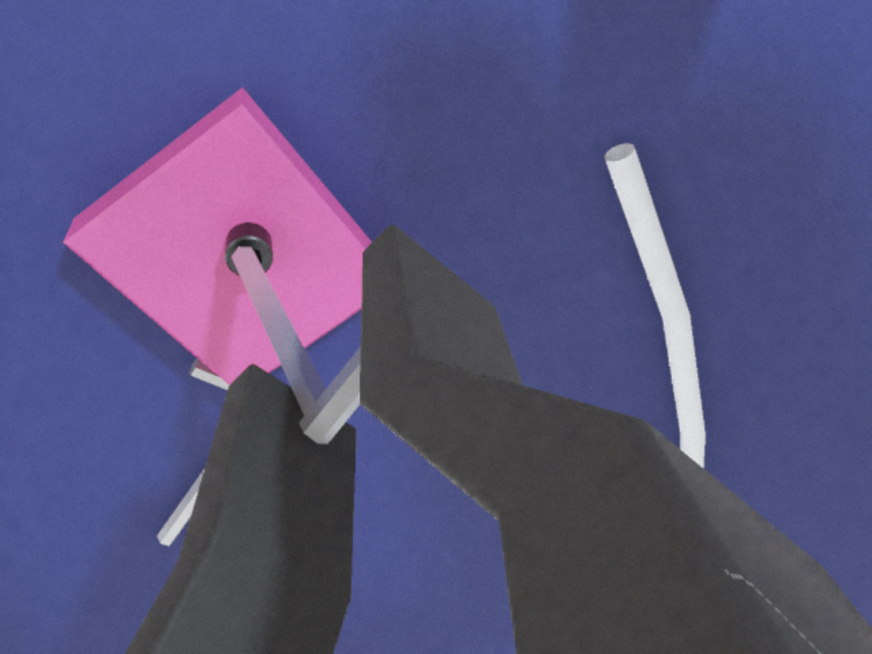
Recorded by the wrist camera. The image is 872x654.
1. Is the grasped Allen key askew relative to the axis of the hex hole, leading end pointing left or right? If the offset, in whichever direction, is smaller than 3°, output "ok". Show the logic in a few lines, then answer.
Leading end at (243, 256)
50 mm back along its center line: (314, 400)
If it were straight, that would be at (242, 424)
The difference has a component of 72.0 px right
At about 7.4 px/mm, that's 72.0 / 7.4 = 9.7 mm
Its rear end leans asin(9.7 / 50) = 11° that way, so its leading end points left
=> left

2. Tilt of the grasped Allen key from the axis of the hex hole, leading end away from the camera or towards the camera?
away

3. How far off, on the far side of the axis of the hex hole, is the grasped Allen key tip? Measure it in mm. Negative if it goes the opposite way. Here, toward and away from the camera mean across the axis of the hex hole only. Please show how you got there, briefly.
Leading end at (243, 256), hex hole at (249, 258)
Gap along the axis ≈ 2.0 mm
Pushed straight in, it lands at (243, 252)
Its miss has a component of 6.3 px towards the camera
Scale that way ≈ 4.62 px/mm
Offset = 6.3 / 4.62 = 1.4 mm
=> -1.4

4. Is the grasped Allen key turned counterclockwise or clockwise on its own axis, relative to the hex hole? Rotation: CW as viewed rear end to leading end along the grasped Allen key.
counterclockwise

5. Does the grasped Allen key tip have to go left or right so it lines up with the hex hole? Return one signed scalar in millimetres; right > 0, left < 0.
1.0

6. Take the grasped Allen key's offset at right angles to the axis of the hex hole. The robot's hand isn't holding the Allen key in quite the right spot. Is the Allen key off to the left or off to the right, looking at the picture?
It's off to the left.

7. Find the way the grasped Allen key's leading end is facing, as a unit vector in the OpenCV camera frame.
[-0.40, -0.48, 0.78]
